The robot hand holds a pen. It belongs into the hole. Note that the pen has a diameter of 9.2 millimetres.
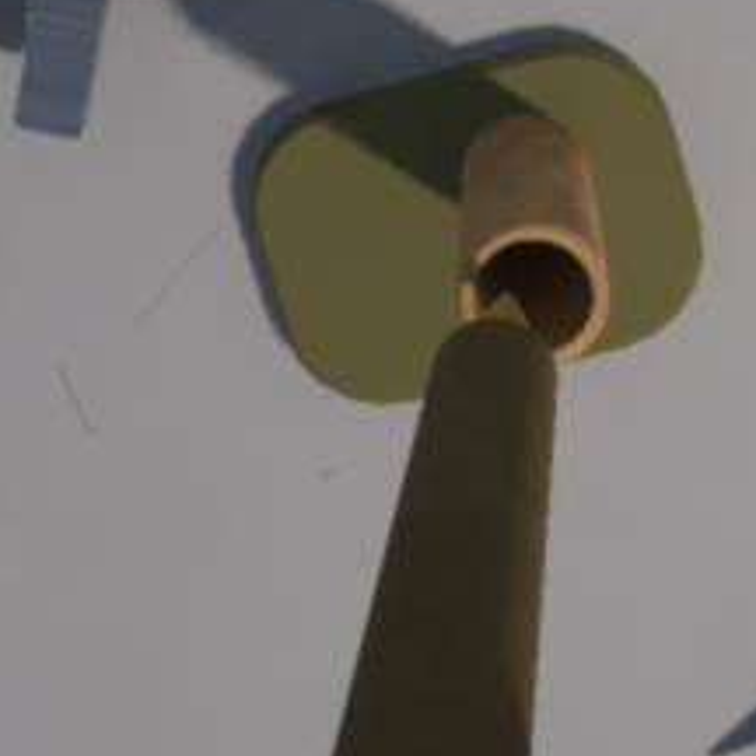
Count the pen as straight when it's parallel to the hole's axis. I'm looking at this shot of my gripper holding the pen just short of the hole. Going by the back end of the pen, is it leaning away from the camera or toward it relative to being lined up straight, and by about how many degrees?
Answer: Toward the camera, 3°
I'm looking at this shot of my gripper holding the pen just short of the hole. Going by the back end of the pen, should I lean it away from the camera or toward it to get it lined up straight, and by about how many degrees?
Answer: Away from the camera, 3°
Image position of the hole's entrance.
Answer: [533, 297]
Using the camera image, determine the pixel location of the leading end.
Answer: [507, 297]
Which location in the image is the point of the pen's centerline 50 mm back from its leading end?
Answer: [469, 534]
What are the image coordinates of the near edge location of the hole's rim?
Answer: [530, 239]
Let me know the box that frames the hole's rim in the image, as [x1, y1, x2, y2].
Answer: [472, 239, 593, 354]
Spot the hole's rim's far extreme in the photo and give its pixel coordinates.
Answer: [535, 354]
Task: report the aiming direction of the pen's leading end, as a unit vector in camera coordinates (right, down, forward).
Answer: [0.10, -0.14, 0.98]
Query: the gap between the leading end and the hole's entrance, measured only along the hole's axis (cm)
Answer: 0.02 cm
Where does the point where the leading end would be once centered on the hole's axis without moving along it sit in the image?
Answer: [533, 298]
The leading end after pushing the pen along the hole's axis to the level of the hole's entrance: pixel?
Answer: [507, 296]
